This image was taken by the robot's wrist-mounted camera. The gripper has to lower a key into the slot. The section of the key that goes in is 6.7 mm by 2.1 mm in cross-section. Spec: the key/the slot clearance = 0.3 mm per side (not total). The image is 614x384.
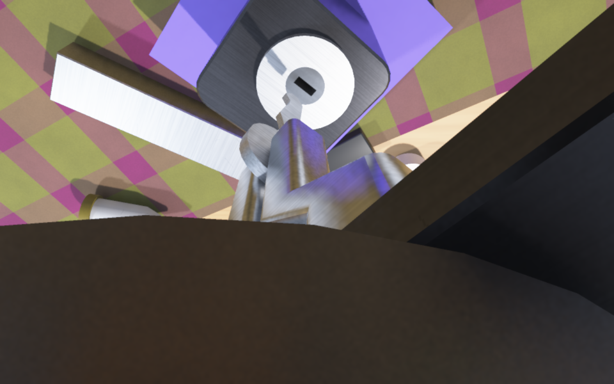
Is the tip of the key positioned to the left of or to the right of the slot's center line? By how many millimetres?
left, 3.6 mm
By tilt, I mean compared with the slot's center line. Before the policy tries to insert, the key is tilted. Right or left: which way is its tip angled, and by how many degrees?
Right, 2.5 degrees
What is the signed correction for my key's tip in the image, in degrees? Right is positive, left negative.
-2.5°
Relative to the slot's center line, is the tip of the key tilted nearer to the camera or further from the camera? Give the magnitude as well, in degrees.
further, 3.2 degrees
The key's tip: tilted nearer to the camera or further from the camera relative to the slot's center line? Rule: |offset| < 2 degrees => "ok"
further
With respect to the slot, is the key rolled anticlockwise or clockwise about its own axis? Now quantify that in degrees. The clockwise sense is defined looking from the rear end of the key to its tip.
0.0 degrees
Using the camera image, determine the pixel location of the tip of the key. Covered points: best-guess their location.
(292, 98)
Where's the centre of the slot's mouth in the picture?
(305, 86)
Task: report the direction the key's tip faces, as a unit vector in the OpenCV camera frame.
[0.05, -0.56, 0.83]
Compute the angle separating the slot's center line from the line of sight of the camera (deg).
22.5 degrees
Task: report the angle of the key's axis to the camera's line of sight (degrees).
21.3 degrees
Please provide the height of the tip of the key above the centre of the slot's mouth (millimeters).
8.4 mm
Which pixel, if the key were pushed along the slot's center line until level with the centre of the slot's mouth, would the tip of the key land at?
(293, 87)
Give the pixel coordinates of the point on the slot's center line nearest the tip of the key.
(304, 97)
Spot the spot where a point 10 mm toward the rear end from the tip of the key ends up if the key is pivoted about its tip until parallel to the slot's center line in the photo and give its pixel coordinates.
(291, 112)
